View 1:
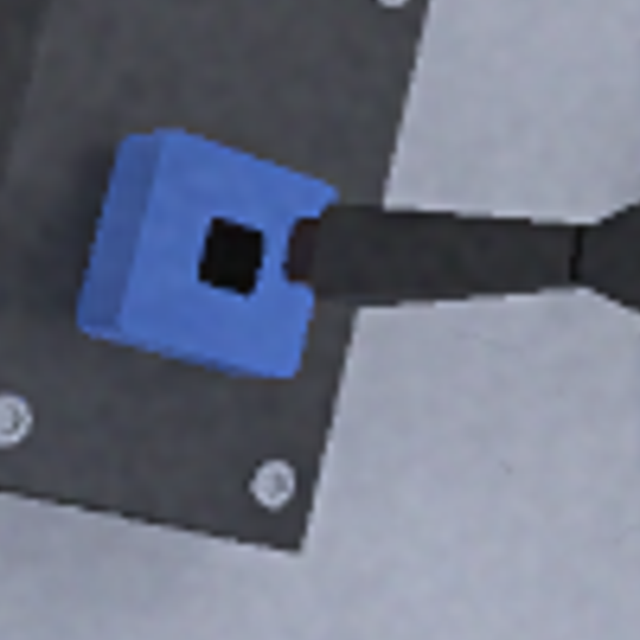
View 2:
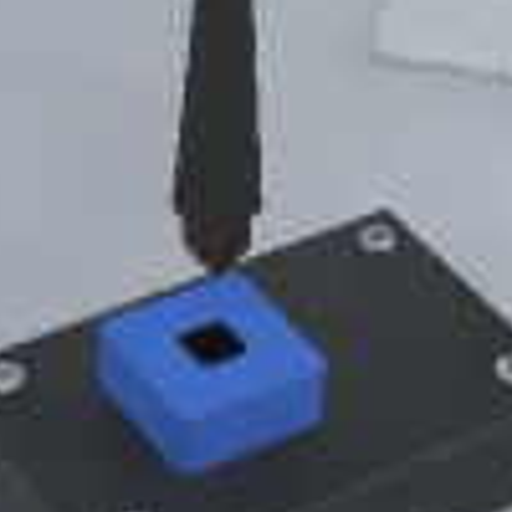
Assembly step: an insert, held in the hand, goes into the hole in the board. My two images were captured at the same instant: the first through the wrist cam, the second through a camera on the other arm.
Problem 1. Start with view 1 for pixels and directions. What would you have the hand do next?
Turn the insert 4 deg clockwise, as seen from its rear end. Then push it straight in.

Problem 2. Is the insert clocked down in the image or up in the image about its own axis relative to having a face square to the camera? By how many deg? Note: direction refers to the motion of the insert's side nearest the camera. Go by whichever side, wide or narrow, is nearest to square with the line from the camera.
Hard to tell from this view: somewhere between 16 deg up and 12 deg down. A closer look or another angle would help.

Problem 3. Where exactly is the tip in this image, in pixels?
[301, 255]

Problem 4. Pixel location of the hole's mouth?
[232, 256]

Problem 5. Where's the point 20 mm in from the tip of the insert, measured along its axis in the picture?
[454, 255]

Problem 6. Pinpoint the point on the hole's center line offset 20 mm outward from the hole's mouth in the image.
[371, 255]

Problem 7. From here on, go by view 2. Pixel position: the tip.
[215, 260]

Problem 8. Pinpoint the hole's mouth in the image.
[212, 344]

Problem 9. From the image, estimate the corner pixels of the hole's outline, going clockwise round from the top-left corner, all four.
[173, 337], [221, 318], [251, 350], [203, 369]

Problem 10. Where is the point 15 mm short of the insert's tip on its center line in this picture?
[219, 134]

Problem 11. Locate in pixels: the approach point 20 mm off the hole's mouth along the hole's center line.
[218, 183]

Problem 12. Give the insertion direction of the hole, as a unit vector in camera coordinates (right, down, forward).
[-0.09, 0.72, 0.69]

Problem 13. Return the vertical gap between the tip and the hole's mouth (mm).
10.6

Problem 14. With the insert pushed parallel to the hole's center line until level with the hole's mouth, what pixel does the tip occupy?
[212, 343]

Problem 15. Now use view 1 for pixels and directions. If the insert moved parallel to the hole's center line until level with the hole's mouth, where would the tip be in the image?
[231, 256]
